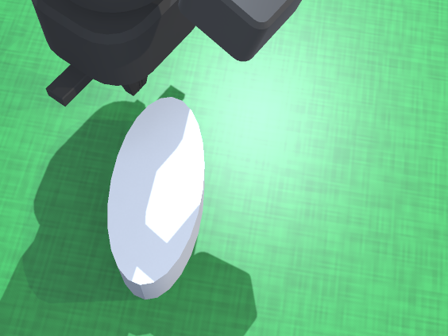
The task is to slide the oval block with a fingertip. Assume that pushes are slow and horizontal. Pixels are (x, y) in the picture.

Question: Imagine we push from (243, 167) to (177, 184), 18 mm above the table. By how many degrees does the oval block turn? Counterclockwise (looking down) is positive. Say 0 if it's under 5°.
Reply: 0
